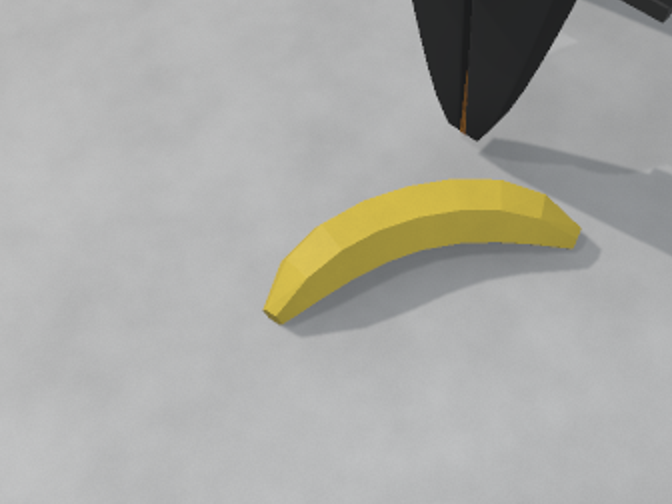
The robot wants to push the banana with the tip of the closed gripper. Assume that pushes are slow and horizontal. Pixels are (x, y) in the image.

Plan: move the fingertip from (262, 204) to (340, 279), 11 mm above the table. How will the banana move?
It slides, and turns counterclockwise by about 25° (seen from above).
